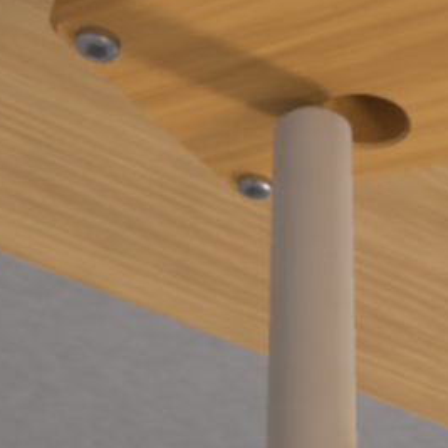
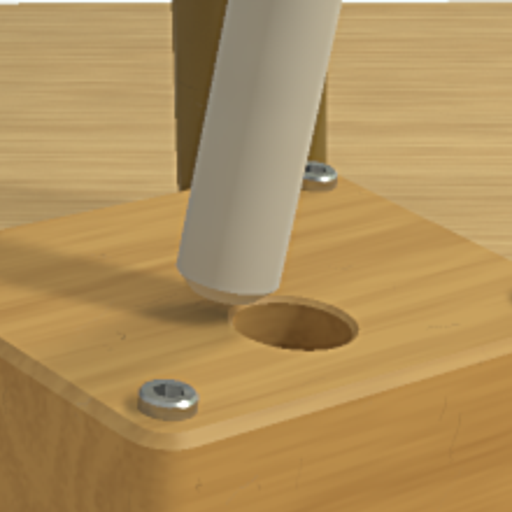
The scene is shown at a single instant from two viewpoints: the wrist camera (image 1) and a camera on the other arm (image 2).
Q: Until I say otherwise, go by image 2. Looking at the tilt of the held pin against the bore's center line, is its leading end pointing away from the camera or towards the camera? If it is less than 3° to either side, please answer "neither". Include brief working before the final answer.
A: If it were straight, the held pin would be seen about 67° from end-on
It's seen about 71° from end-on
Its rear end leans 71 - 67 = 4° away from the camera, so its leading end points towards the camera
Answer: Towards
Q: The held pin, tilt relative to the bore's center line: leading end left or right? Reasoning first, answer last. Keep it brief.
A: Leading end at (224, 291)
20 mm back along its center line: (267, 86)
If it were straight, that would be at (246, 87)
The difference has a component of 20.6 px right
At about 11.03 px/mm, that's 20.6 / 11.03 = 1.9 mm
Its rear end leans asin(1.9 / 20) = 5° that way, so its leading end points left
Answer: Left
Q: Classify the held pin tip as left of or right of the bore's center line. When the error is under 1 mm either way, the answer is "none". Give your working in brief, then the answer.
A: Leading end at (224, 291), bore at (293, 322)
Gap along the axis ≈ 2.0 mm
Pushed straight in, it lands at (222, 311)
Its miss has a component of 72.2 px left
Scale that way ≈ 10.5 px/mm
Offset = 72.2 / 10.5 = 6.9 mm
Answer: Left
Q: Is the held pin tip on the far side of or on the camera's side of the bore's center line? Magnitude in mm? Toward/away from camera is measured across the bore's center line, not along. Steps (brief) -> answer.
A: Image 2: leading end at (224, 291), bore at (293, 322)
Image 1: leading end at (312, 121), bore at (363, 122)
Let g be the gap along the axis, d the offset away from image 2's camera, and s the offset to the right in image 2
s ≈ -6.9 mm
In image 2 it looks 2.1 mm out along the axis: 0.92 g + 0.4 d + 0.01 s = 2.1
In image 1 it looks 0.5 mm out along the axis: 0.83 g - 0.54 d + 0.13 s = 0.5
Solving: g = 2.1 mm, d = 0.6 mm
Answer: 0.6 mm to the far side
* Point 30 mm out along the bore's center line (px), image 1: (340, 335)
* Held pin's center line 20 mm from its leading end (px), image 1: (311, 259)
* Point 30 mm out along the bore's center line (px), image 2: (332, 11)
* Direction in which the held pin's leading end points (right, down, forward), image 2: [-0.20, 0.87, 0.45]
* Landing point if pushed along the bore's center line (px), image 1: (313, 107)
